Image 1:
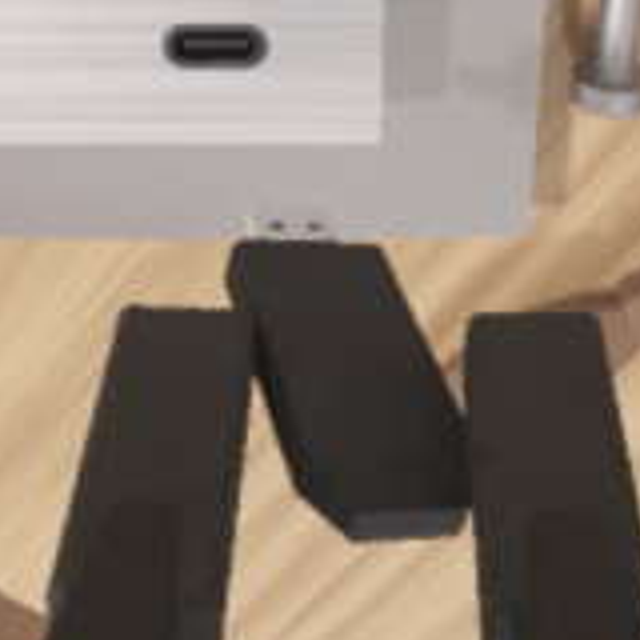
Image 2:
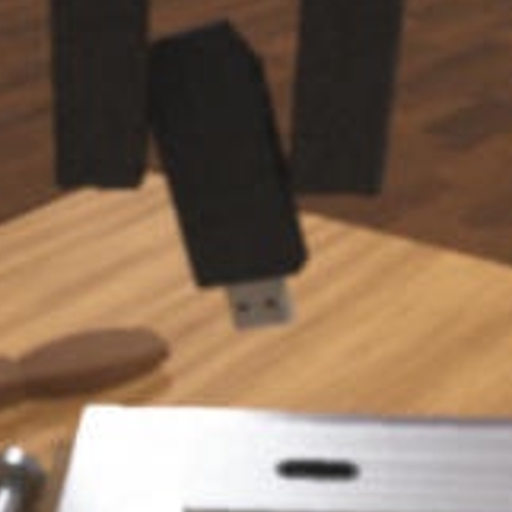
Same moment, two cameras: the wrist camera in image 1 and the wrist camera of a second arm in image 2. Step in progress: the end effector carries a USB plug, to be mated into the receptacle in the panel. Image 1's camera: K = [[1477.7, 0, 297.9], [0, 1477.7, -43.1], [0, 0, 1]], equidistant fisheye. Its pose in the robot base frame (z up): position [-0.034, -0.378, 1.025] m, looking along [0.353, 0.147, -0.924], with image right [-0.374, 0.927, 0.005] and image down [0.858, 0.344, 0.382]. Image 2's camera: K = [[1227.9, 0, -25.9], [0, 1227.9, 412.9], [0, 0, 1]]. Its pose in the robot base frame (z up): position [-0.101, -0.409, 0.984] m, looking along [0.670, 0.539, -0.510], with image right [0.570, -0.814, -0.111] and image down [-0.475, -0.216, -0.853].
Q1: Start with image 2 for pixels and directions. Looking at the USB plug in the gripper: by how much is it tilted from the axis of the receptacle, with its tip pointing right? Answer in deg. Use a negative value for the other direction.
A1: 14
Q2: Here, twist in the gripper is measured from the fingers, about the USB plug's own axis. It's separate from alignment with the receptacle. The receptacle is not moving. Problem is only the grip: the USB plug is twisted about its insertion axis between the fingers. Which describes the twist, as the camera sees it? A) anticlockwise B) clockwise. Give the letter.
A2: B
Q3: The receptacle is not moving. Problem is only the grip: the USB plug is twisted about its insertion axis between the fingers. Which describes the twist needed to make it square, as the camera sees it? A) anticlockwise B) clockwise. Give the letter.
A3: A
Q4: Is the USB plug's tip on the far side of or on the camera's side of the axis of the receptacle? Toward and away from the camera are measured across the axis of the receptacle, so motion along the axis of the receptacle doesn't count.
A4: far side
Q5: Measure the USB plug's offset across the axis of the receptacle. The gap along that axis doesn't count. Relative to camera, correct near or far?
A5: Near
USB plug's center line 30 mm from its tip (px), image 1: (374, 438)
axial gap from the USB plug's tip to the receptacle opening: 16 mm
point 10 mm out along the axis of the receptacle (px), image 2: (319, 404)
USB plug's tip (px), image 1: (284, 215)
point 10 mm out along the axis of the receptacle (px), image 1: (210, 92)
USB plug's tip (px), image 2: (265, 324)
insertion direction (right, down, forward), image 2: [0.11, 0.85, 0.51]
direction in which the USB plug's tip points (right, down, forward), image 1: [-0.25, -0.46, 0.85]
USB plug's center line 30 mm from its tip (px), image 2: (208, 106)
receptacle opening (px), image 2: (316, 469)
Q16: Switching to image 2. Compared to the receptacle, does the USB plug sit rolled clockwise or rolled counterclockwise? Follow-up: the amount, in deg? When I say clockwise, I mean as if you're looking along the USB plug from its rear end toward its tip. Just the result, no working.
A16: clockwise, 13°
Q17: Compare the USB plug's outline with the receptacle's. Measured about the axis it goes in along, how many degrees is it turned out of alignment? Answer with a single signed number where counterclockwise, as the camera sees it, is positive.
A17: -13 degrees
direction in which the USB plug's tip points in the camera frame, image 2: [0.32, 0.88, 0.35]
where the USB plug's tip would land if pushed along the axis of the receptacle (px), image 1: (284, 132)
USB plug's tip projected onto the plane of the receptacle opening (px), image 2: (264, 428)
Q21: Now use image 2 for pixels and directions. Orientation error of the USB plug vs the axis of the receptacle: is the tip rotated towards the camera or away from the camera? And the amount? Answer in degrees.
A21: towards, 6°
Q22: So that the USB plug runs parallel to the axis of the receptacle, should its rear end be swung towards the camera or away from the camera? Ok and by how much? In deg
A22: towards, 6°
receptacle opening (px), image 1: (215, 46)
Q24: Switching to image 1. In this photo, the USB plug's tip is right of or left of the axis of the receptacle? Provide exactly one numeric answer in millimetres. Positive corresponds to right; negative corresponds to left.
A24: 8
